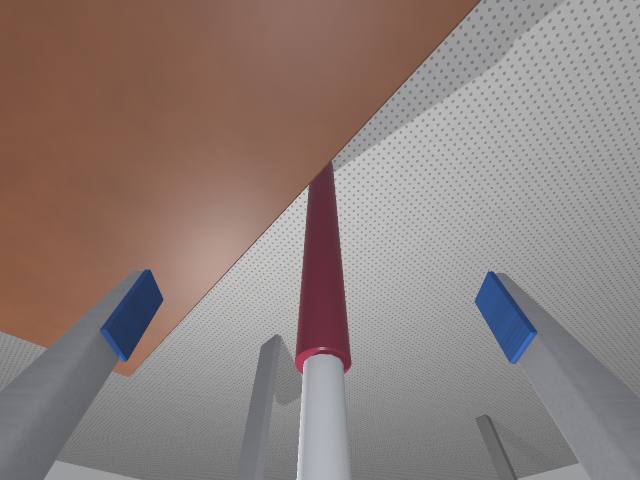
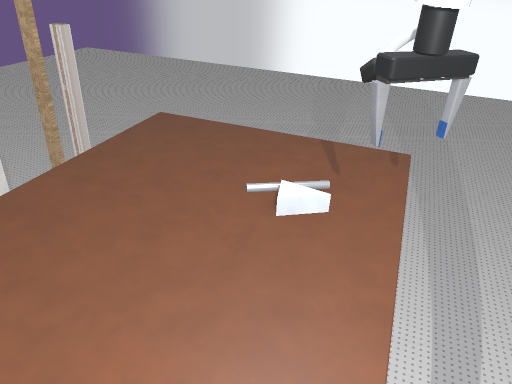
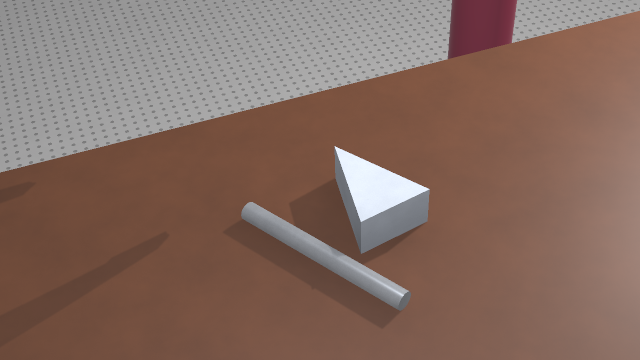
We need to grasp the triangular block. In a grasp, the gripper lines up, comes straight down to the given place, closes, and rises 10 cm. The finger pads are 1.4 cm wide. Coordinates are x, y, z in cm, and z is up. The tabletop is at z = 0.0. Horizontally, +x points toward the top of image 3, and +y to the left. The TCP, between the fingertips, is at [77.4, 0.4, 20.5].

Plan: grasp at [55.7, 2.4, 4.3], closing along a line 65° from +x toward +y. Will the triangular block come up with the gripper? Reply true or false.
false
